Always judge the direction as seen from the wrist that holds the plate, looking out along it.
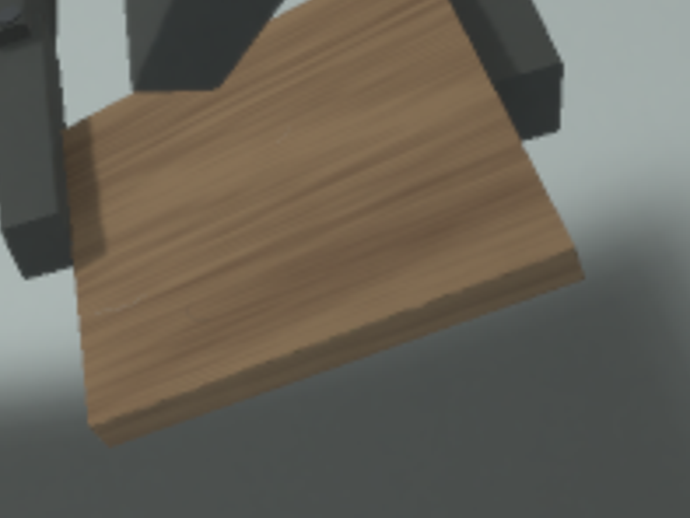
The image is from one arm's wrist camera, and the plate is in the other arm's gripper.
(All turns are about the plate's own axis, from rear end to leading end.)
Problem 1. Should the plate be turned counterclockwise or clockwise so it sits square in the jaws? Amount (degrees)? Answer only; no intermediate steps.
counterclockwise, 12.1°
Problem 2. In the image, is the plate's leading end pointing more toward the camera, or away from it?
toward
